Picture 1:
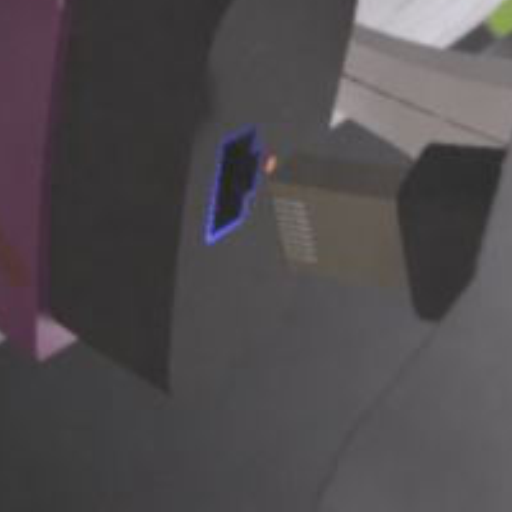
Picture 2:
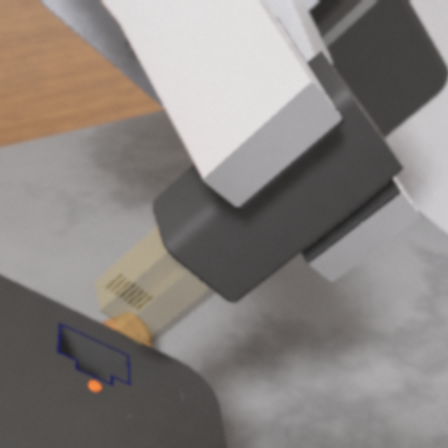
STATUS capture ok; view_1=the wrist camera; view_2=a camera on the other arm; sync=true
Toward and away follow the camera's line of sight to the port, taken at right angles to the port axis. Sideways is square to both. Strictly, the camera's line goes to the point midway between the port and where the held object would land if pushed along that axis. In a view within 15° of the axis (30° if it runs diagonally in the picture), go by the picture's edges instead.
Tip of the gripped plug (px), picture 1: [288, 211]
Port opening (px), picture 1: [232, 183]
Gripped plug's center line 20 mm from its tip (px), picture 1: [468, 236]
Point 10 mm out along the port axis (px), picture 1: [309, 219]
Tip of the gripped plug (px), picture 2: [122, 314]
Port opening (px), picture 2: [94, 354]
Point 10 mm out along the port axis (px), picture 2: [125, 308]
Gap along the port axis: 8.0 mm
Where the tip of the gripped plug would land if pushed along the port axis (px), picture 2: [98, 350]
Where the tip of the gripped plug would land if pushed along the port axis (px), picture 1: [226, 181]

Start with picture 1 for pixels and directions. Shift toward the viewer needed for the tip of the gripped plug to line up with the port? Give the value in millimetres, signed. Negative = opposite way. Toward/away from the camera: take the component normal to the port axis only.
-1.6

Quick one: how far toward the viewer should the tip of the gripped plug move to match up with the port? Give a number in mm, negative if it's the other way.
-1.6

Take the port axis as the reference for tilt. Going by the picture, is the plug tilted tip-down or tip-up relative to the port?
tip-down

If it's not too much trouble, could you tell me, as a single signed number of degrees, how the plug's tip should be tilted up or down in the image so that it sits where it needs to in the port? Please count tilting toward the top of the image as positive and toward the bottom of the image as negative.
+14°

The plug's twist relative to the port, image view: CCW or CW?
CCW

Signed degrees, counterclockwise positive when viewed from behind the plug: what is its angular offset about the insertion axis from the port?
+12
